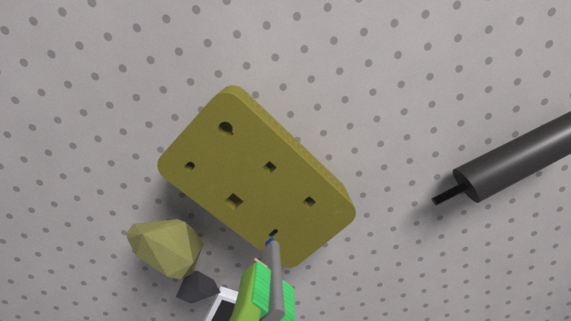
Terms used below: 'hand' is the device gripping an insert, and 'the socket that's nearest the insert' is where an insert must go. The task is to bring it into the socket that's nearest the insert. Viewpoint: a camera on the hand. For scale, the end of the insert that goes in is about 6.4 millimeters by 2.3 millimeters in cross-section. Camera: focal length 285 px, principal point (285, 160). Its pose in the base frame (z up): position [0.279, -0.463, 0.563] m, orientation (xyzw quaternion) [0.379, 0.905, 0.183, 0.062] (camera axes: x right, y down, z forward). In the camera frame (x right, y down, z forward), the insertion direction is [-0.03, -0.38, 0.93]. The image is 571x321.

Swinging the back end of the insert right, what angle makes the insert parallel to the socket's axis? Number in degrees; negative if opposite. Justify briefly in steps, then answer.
Tip at (269, 240)
50 mm back along its center line: (272, 313)
If it were straight, that would be at (266, 314)
The difference has a component of 5.3 px right
At about 2.3 px/mm, that's 5.3 / 2.3 = 2.3 mm
Its back end leans asin(2.3 / 50) = 3° that way, so its tip points left
So: -3
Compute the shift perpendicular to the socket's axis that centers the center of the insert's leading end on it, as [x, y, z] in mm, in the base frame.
[0.8, 3.6, 0.0]
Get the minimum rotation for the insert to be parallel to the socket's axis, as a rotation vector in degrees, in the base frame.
[2, 2, 0]
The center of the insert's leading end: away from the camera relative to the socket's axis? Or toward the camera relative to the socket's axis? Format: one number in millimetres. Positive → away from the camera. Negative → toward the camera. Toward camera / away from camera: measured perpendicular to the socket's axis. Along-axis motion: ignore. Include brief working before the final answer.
Tip at (269, 240), socket at (273, 233)
Gap along the axis ≈ 11.7 mm
Pushed straight in, it lands at (270, 229)
Its miss has a component of 4.0 px toward the camera
Scale that way ≈ 1.3 px/mm
Offset = 4.0 / 1.3 = 3.1 mm
So: -3.1
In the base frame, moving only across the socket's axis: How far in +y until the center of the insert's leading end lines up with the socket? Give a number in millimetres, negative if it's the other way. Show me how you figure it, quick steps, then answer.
Move right ≈ 2.2 mm, along [-0.67, 0.74, 0.00]
Move away from the camera ≈ 3.0 mm, along [0.74, 0.67, 0.00]
y: 2.2 × 0.74 + 3.0 × 0.67 = 3.6 mm
So: 3.6
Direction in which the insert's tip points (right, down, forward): [-0.07, -0.37, 0.93]
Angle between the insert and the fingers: 4°
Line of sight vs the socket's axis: 36°
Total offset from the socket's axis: 3.7 mm
